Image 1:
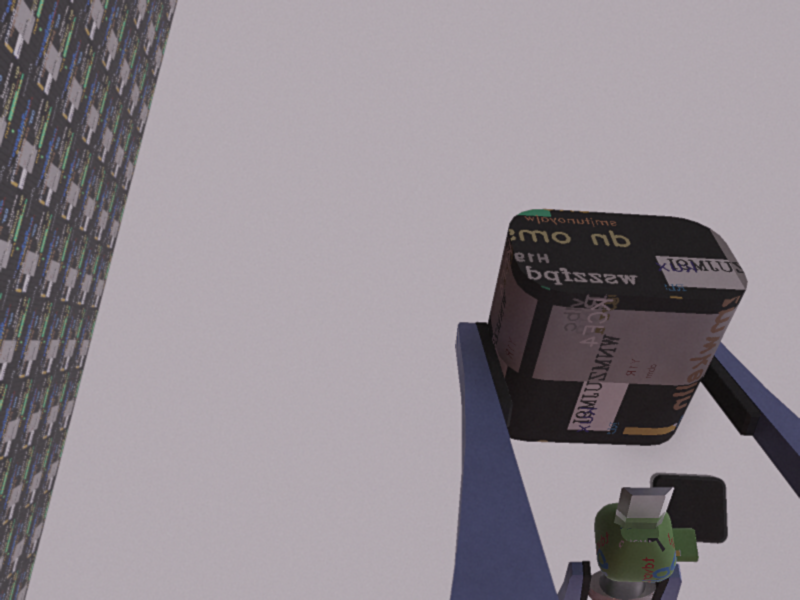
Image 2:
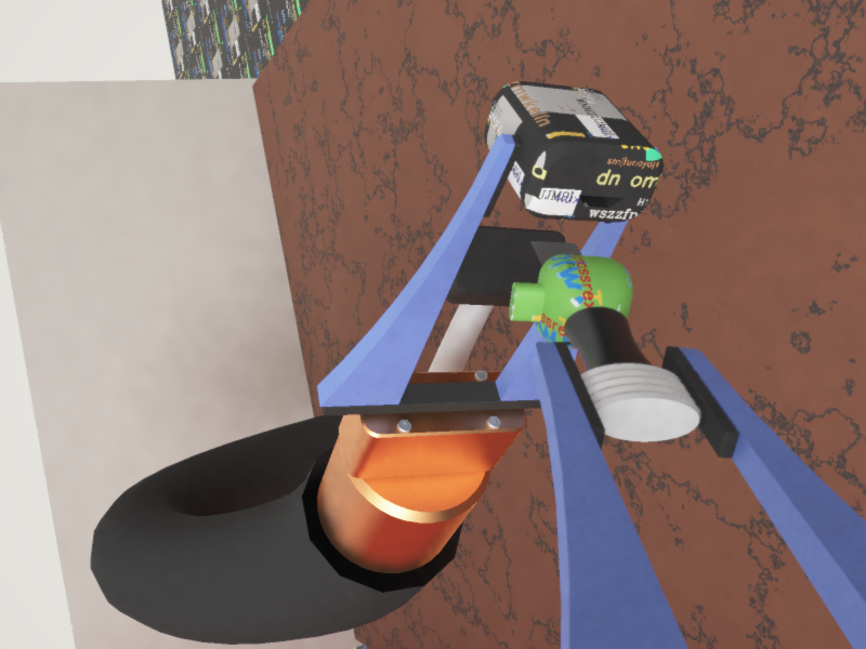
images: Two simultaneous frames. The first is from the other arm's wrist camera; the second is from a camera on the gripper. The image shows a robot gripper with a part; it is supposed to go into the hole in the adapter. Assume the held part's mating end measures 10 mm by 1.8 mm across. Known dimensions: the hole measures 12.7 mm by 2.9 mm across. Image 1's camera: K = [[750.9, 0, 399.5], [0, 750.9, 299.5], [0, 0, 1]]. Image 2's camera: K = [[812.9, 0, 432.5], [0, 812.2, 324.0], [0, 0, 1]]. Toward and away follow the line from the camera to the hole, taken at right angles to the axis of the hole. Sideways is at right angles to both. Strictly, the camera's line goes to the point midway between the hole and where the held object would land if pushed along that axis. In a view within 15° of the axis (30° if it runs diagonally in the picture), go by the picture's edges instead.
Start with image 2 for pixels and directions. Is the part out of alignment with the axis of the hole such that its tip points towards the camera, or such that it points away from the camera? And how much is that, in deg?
Away, 18°
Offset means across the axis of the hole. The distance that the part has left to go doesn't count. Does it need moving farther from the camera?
Yes.
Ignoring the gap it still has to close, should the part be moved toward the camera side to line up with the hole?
No
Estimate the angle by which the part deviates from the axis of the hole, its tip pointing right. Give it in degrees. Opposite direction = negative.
1
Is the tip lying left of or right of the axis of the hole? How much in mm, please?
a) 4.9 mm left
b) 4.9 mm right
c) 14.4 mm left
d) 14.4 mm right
c
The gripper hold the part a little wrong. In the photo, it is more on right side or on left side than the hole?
Left side
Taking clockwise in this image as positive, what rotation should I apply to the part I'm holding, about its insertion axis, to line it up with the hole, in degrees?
+6°
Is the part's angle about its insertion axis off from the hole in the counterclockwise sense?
Yes.
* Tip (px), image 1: (648, 491)
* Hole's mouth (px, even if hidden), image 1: (567, 420)
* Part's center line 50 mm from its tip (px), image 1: (625, 572)
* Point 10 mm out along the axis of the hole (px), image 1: (554, 456)
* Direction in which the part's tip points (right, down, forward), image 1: [-0.15, -0.60, -0.79]
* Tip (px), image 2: (551, 245)
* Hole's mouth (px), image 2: (599, 201)
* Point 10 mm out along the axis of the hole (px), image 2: (616, 224)
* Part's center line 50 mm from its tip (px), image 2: (612, 357)
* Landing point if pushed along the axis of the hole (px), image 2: (521, 198)
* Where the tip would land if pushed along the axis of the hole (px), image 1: (681, 425)
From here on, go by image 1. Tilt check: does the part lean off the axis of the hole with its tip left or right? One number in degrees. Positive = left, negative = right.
6
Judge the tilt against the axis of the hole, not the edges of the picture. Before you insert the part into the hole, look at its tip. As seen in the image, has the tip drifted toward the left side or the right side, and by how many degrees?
The left side, 6 degrees
